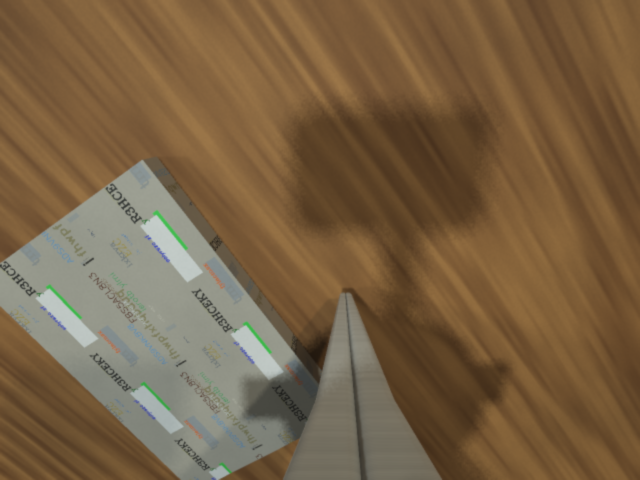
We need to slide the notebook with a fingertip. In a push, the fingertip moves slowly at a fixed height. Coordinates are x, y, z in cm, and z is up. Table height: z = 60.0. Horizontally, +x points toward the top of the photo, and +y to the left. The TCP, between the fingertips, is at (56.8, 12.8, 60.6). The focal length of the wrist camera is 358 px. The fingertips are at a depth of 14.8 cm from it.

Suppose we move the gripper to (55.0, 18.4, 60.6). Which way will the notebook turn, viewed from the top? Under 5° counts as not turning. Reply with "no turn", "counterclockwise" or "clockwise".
no turn
